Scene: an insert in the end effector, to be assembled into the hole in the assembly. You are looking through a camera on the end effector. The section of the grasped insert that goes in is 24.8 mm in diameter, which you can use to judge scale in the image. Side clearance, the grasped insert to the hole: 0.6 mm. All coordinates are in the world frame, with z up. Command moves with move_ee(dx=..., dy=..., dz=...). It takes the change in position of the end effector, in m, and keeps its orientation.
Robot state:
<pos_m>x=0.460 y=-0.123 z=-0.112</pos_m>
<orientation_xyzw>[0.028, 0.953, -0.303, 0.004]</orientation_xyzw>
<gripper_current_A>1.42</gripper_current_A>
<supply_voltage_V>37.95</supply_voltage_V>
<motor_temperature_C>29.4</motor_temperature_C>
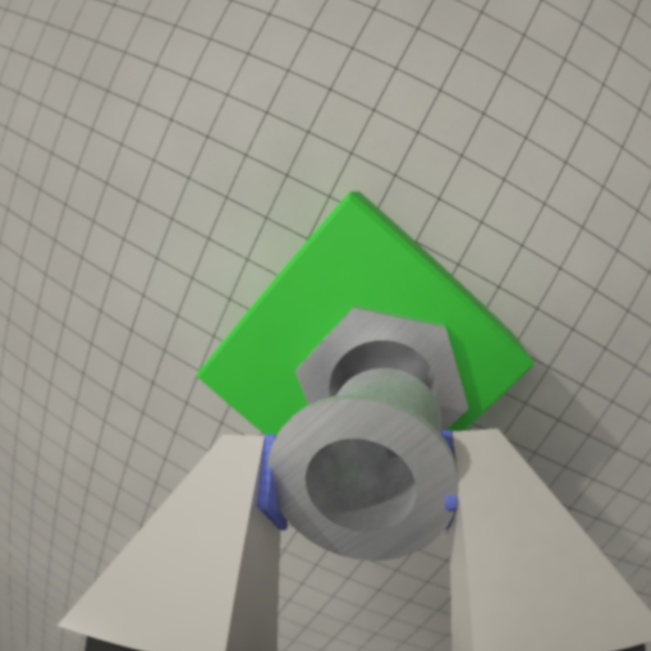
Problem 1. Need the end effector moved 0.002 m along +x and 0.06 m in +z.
move_ee(dx=0.002, dy=0.000, dz=0.060)
